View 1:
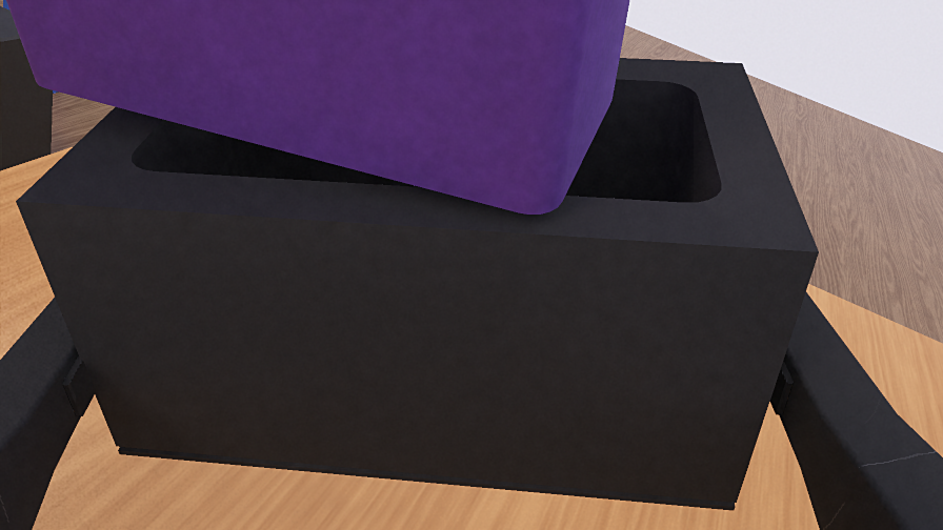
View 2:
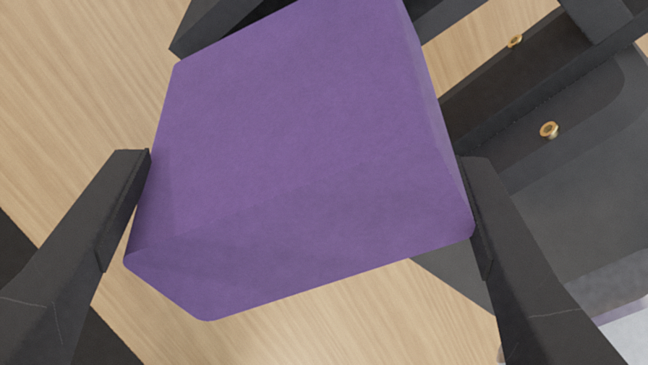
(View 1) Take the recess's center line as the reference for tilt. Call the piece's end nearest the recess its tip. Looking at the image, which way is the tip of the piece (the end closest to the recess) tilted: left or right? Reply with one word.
left
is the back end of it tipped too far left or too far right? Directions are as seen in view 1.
right
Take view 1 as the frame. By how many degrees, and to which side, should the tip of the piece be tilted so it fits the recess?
2° to the right
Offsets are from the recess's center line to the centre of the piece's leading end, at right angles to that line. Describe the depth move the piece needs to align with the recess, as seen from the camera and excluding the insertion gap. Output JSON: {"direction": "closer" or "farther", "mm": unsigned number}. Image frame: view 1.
{"direction": "closer", "mm": 1.6}
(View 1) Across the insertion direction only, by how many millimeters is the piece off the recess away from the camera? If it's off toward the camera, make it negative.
+1.6 mm
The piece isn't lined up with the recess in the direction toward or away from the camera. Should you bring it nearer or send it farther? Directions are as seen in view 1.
Nearer
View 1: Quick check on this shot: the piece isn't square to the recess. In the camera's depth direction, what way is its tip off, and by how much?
Away from the camera, 5°
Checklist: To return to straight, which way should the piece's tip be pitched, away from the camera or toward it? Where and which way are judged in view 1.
The tip should be pitched 5° toward the camera.
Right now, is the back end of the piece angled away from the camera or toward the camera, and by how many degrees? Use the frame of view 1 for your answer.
Toward the camera, 5 degrees
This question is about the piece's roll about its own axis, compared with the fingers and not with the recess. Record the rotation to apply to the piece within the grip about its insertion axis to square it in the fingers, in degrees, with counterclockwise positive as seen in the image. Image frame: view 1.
-28°
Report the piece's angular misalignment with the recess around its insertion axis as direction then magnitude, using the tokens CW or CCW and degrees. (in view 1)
CW 14
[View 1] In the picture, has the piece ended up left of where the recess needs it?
Yes
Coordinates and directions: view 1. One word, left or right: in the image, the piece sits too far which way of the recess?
left
